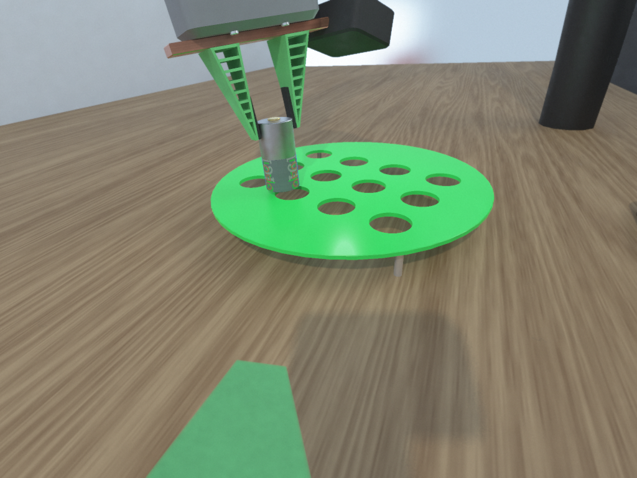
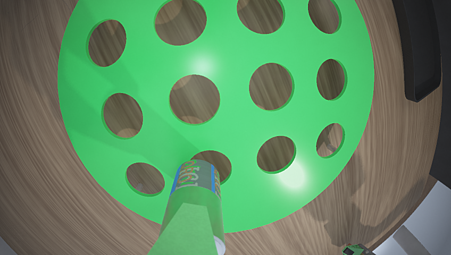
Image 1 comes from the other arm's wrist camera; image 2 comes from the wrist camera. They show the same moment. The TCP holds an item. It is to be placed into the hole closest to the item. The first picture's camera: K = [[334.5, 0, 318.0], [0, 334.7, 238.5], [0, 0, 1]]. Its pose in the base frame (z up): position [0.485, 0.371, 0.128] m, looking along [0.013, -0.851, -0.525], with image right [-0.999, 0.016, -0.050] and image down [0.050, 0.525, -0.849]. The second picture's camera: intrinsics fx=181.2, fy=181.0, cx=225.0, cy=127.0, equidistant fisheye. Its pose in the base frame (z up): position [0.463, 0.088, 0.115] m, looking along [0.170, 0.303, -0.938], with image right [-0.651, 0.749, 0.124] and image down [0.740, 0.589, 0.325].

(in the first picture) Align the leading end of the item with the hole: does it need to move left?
No
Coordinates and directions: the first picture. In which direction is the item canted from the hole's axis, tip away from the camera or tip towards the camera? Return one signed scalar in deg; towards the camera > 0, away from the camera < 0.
+3
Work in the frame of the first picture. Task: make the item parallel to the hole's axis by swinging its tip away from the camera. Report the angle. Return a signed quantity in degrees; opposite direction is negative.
+3
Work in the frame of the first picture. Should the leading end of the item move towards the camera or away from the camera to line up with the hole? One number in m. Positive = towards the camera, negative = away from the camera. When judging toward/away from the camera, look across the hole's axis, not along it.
+0.005
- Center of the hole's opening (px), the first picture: [292, 192]
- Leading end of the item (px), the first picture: [283, 186]
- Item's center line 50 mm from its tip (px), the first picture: [273, 120]
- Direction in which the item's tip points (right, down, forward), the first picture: [0.08, 0.87, 0.49]
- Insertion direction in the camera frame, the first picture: [0.05, 0.85, 0.53]
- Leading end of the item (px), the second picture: [197, 178]
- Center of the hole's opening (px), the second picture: [209, 170]
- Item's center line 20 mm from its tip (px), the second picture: [195, 200]
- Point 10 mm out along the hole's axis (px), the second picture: [210, 179]
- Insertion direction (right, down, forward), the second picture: [-0.12, -0.32, 0.94]
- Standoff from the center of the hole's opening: 0.004 m
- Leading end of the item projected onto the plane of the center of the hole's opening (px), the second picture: [197, 174]
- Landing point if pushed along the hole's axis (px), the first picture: [283, 191]
